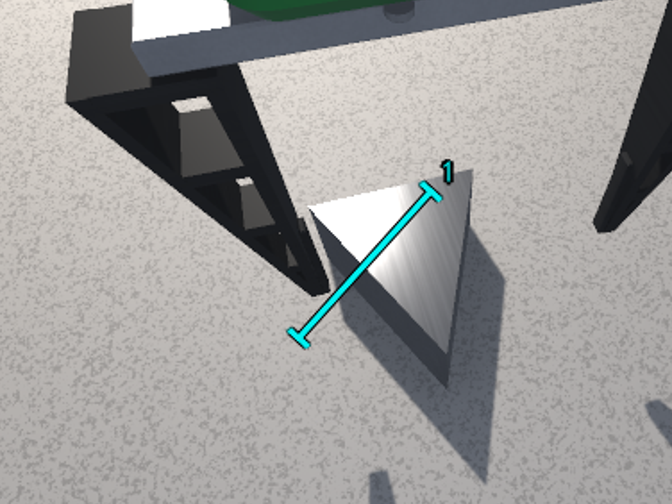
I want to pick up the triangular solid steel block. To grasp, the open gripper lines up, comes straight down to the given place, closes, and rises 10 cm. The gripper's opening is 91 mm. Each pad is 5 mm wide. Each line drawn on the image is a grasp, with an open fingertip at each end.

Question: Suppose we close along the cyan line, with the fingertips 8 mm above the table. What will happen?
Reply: It slips out of the fingers as they lift.
